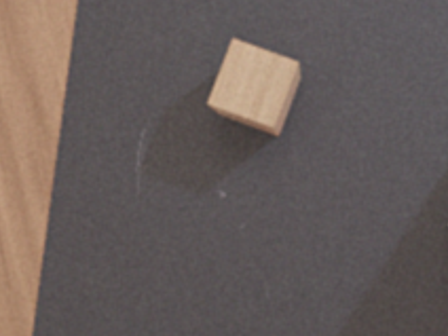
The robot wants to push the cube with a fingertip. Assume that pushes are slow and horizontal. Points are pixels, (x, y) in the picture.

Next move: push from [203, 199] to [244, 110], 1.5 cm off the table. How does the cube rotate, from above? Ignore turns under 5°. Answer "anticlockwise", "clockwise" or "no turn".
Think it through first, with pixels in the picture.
In the picture, it goes mostly up.
The center of mass is at [256, 89].
The push's line passes through the center of mass.
Pushing up, through the center of mass, slides it with almost no turn.
Answer: no turn
